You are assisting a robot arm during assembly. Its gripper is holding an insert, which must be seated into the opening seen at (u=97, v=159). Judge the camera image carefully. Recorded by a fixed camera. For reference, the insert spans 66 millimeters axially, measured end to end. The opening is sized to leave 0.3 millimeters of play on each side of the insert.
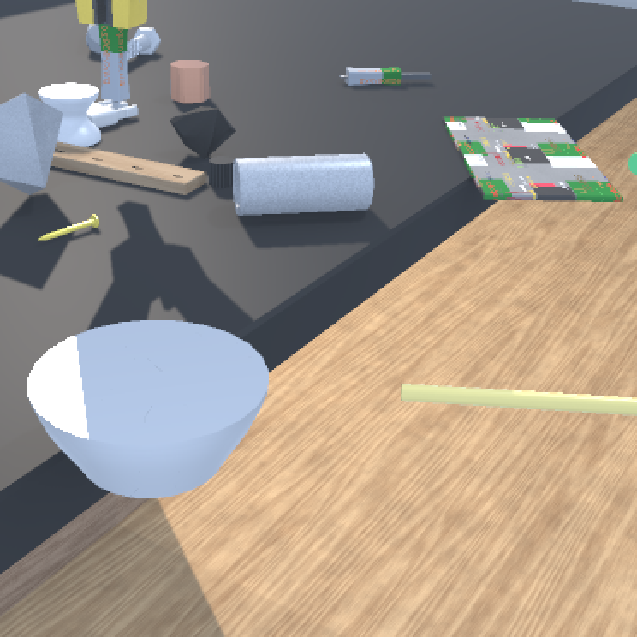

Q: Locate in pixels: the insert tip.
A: [115, 107]

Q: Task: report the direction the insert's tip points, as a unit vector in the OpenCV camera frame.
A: [-0.04, 0.90, 0.43]

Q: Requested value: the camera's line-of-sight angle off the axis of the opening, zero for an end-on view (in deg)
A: 71

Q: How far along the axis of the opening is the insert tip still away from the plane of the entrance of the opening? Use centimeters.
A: 2.95 cm

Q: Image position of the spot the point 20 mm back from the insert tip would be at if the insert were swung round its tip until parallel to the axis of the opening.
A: [113, 70]

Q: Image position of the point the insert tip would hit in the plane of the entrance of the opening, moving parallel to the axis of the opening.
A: [118, 159]

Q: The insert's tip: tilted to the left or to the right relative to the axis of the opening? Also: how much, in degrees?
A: 1° left

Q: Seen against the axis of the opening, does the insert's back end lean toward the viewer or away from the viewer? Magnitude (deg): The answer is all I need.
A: 3° away

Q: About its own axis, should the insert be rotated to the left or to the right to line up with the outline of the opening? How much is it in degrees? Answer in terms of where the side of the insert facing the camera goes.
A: Can't tell exactly from this view: somewhere between 19° left and 58° right. A closer look or another angle would help.
